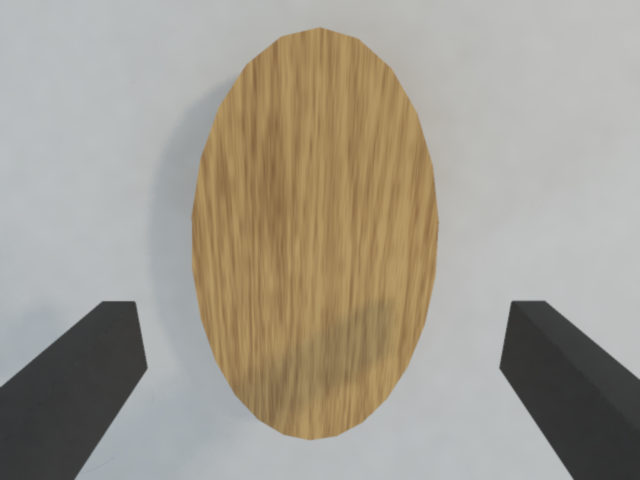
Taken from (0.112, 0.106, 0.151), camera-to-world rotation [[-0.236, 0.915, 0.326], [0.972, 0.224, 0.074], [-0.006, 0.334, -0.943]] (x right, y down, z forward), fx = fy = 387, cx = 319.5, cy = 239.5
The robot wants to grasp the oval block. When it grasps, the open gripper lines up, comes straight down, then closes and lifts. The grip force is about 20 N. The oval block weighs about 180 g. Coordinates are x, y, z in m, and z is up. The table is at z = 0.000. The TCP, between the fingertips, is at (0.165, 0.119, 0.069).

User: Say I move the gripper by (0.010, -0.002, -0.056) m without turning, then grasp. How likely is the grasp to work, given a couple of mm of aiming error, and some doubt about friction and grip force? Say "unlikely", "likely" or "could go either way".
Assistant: could go either way
